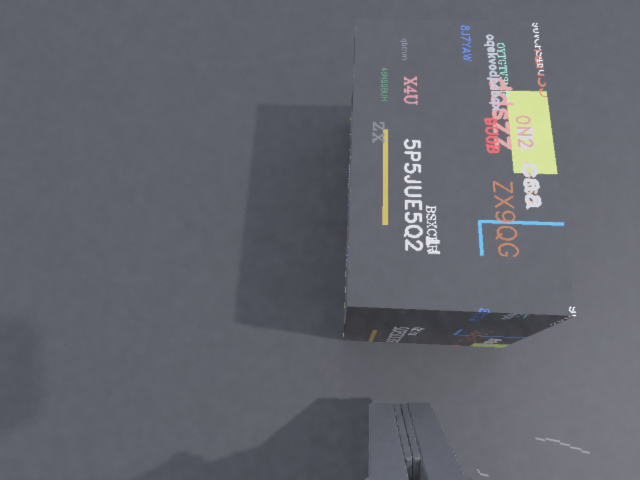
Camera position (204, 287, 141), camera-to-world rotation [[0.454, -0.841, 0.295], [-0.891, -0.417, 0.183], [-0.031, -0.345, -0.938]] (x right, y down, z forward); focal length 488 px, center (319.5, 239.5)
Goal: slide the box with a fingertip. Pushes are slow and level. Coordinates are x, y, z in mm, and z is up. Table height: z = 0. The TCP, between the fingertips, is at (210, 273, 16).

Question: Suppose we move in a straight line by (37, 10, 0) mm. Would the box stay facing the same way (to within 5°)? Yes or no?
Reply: Yes

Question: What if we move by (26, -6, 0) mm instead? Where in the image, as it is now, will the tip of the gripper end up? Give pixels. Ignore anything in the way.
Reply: (463, 332)

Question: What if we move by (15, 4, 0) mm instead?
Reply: (410, 358)

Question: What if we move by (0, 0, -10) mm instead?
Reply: (394, 421)
